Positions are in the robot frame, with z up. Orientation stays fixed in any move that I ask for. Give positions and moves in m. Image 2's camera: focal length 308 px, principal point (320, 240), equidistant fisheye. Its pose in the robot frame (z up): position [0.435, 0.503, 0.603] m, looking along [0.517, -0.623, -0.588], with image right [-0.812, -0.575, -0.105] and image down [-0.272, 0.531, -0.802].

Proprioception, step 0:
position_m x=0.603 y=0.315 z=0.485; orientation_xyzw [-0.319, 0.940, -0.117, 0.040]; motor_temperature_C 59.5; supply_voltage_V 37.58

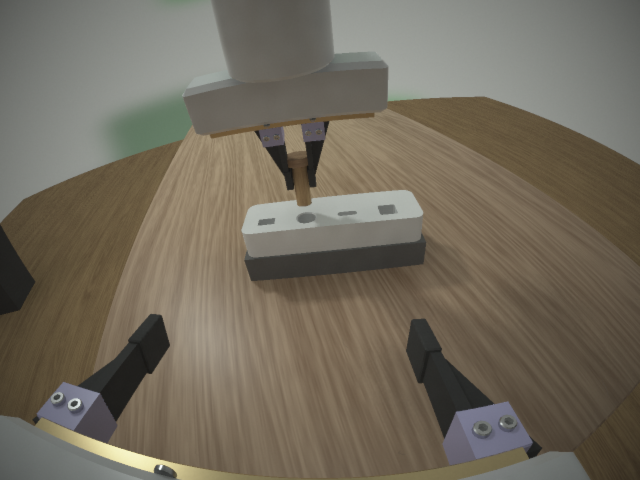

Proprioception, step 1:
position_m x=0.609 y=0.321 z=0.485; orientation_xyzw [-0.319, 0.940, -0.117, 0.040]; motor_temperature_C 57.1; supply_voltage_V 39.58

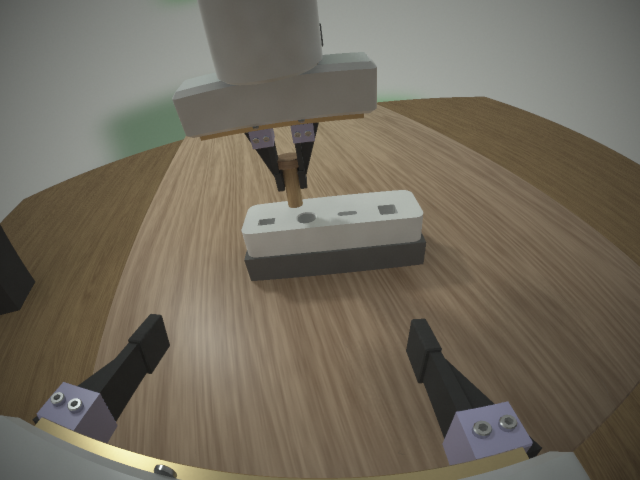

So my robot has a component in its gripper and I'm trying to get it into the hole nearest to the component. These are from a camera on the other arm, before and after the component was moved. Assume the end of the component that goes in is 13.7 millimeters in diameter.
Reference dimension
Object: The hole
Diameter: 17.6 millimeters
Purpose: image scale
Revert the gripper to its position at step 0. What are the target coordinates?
x=0.603 y=0.315 z=0.485
